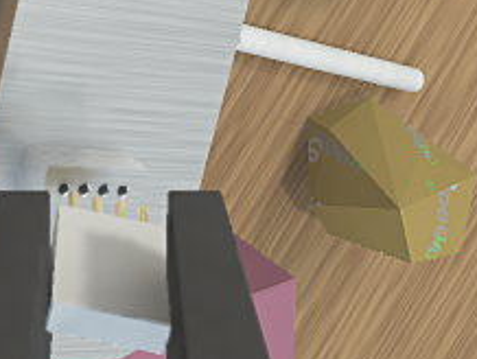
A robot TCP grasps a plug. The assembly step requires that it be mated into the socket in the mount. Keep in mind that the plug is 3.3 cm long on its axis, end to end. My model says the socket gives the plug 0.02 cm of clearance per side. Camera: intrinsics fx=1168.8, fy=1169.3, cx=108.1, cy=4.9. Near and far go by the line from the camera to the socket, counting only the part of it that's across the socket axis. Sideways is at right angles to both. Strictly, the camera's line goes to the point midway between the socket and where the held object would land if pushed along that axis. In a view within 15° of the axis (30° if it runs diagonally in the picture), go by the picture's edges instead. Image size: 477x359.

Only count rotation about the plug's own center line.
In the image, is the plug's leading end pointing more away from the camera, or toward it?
away

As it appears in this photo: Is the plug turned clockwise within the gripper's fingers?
yes

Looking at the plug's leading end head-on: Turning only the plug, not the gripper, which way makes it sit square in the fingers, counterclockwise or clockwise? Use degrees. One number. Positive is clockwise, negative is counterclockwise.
+13

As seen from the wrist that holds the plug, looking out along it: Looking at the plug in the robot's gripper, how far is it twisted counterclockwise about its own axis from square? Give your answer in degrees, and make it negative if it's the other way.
-13
